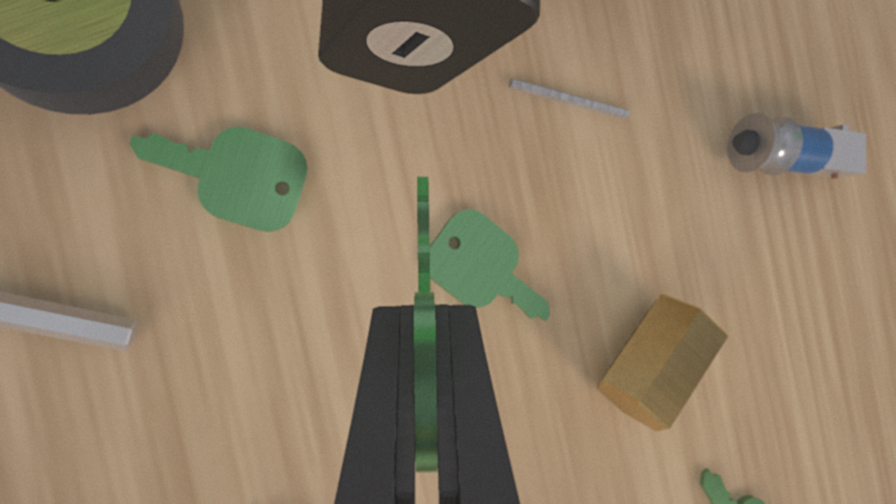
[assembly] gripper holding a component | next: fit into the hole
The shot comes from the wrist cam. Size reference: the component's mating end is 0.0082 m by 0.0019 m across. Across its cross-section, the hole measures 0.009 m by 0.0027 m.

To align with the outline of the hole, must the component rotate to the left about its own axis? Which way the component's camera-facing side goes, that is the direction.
No
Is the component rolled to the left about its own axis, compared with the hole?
Yes
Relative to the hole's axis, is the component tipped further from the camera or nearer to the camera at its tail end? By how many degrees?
2° further
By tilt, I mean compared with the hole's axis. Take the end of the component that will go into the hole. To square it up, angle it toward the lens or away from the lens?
Away from the lens
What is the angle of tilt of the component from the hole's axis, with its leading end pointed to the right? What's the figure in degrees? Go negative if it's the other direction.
-4
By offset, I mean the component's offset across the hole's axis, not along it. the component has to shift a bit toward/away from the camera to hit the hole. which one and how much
toward, 1.5 mm
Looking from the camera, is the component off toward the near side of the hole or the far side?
Far side
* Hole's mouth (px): (410, 45)
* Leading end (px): (422, 178)
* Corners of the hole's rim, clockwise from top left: (390, 53), (416, 31), (430, 36), (404, 58)
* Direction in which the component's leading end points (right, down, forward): [-0.02, -0.99, 0.11]
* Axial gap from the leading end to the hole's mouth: 22.1 mm
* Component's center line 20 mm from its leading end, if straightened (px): (416, 301)
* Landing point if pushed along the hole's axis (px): (429, 51)
